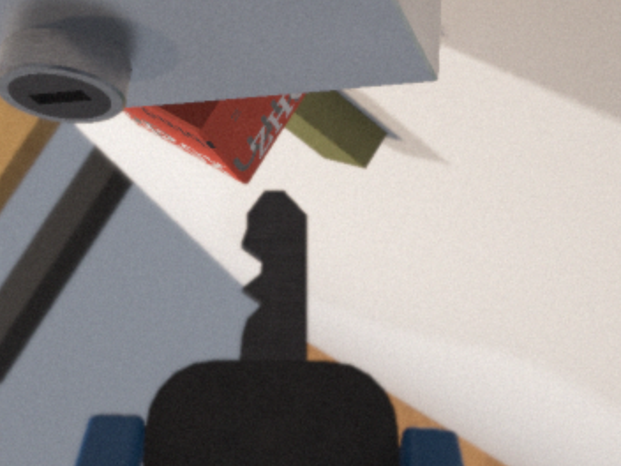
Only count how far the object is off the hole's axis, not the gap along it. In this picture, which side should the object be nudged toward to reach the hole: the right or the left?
It should be nudged toward the left.
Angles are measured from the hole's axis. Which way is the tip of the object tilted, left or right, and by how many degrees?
Left, 5 degrees
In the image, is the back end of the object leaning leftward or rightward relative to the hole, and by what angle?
Rightward, 5°
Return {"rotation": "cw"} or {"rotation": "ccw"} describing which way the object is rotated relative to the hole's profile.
{"rotation": "cw"}
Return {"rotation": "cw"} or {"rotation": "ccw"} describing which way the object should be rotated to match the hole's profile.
{"rotation": "ccw"}
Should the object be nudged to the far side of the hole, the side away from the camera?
Yes
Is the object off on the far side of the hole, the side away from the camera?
No
